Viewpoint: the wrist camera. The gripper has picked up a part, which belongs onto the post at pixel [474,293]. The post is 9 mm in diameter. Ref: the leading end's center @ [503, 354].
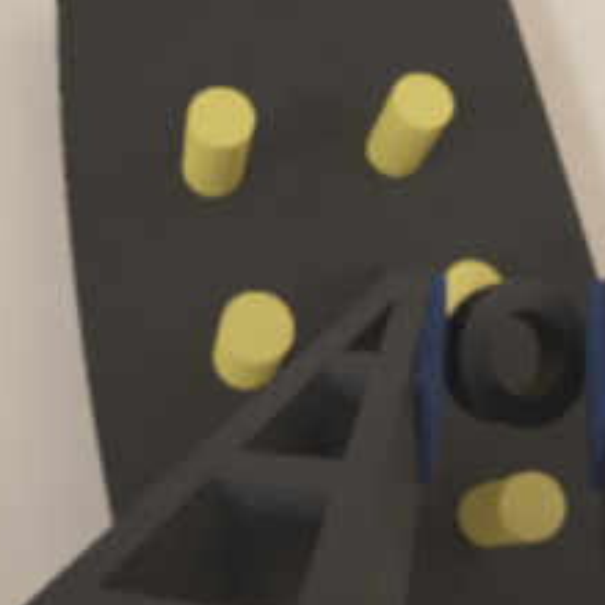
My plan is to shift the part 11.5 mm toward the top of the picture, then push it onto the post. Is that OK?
Not yet. Swing the part's back end 7° to the left and 12° toward the top of the picture, pivoting on its leading end. Then make that move, and push it straight on.

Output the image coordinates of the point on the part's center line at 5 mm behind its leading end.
[523, 353]

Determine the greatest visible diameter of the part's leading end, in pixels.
142 px

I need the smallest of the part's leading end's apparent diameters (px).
126 px

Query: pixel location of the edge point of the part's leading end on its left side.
[437, 347]

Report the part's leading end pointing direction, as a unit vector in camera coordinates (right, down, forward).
[-0.46, 0.18, 0.87]

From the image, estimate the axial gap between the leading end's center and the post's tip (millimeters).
12.0 mm

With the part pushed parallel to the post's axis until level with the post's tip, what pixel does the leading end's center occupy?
[470, 376]

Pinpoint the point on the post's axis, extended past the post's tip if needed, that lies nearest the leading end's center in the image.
[506, 263]
